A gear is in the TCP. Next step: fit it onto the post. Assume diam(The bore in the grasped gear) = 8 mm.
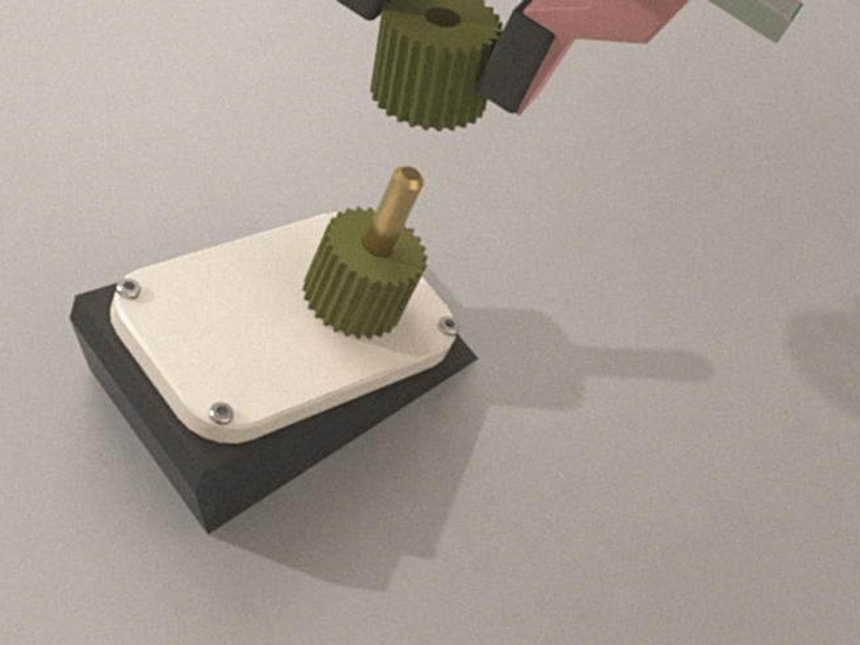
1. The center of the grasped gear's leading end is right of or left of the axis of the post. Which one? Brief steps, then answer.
Leading end at x=428, y=96, post at x=410, y=173
Gap along the axis ≈ 20.3 mm
Pushed straight on, it lands at x=397, y=163
Its miss has a component of 15.8 px left
Scale that way ≈ 4.37 px/mm
Offset = 15.8 / 4.37 = 3.6 mm
So: Left
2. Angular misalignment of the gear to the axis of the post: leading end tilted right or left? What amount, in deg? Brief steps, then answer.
Leading end at x=428, y=96
10 mm back along its center line: x=435, y=57
If it were straight, that would be at x=444, y=61
The difference has a component of 9.8 px left
At about 4.67 px/mm, that's 9.8 / 4.67 = 2.1 mm
Its tail end leans asin(2.1 / 10) = 12° that way, so its leading end points right
So: Right, 12°
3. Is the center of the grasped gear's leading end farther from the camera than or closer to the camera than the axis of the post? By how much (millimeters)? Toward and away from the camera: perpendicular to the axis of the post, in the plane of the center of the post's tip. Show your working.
Leading end at x=428, y=96, post at x=410, y=173
Gap along the axis ≈ 20.3 mm
Pushed straight on, it lands at x=397, y=163
Its miss has a component of 3.1 px farther from the camera
Scale that way ≈ 2.71 px/mm
Offset = 3.1 / 2.71 = 1.1 mm
So: Farther, 1.1 mm
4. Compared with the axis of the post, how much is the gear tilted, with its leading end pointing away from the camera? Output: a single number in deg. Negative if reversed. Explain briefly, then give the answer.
If it were straight, the gear would be seen about 55° from end-on
It's seen about 57° from end-on
Its tail end leans 57 - 55 = 2° farther from the camera, so its leading end points closer to the camera
So: -2
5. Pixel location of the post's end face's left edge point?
x=401, y=169
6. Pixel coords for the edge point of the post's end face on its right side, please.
x=420, y=177
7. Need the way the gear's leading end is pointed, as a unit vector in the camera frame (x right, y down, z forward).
[-0.16, 0.70, 0.69]
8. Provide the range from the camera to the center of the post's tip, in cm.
34.3 cm
